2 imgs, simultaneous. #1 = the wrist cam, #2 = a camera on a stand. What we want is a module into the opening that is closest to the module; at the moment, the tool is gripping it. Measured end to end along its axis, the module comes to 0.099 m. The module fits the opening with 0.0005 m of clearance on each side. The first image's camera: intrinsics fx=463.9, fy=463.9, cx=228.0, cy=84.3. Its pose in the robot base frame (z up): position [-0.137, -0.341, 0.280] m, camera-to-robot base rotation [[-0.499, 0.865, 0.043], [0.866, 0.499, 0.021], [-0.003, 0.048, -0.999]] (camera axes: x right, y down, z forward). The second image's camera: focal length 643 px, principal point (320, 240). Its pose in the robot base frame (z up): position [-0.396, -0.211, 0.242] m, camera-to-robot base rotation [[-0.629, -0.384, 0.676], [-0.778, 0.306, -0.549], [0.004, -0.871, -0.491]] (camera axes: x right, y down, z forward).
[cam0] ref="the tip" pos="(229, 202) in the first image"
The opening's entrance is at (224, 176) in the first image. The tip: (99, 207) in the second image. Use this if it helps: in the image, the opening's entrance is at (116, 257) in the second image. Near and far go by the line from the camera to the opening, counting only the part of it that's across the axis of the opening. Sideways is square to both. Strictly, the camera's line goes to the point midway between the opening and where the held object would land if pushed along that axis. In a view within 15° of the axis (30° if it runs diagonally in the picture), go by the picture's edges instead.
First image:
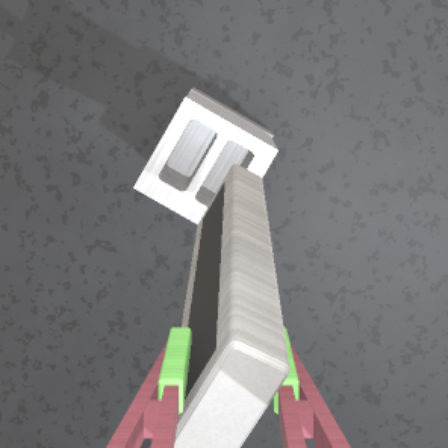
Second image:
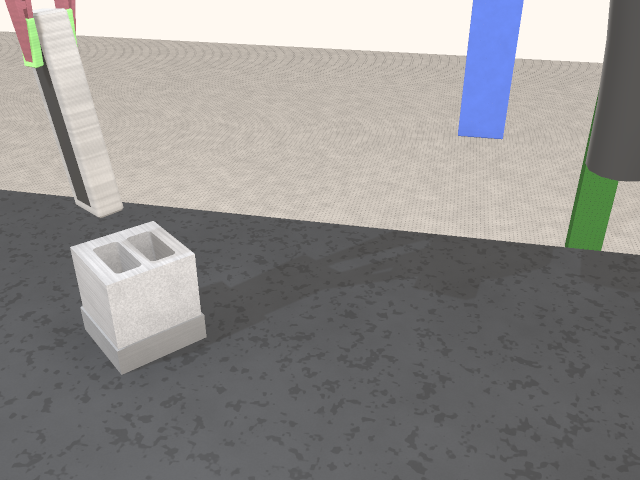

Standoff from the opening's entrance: 31 mm
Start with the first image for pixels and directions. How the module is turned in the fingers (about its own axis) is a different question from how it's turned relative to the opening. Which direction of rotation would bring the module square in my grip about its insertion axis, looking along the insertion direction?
Counterclockwise
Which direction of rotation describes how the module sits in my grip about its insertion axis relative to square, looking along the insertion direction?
Clockwise
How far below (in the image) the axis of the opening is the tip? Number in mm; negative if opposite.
3
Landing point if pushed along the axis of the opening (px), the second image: (109, 258)
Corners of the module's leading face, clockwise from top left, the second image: (78, 205), (99, 197), (122, 209), (100, 218)
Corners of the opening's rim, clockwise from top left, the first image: (228, 137), (256, 153), (220, 214), (193, 198)
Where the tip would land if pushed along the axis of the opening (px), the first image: (229, 183)
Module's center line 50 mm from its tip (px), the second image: (71, 115)
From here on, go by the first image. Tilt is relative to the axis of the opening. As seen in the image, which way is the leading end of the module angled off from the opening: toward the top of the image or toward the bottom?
top
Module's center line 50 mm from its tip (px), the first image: (227, 274)
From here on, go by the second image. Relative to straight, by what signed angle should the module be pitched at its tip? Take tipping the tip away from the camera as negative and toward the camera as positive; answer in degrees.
-6°
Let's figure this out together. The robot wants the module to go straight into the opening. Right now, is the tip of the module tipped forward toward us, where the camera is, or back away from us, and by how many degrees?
Forward toward us, 6 degrees.
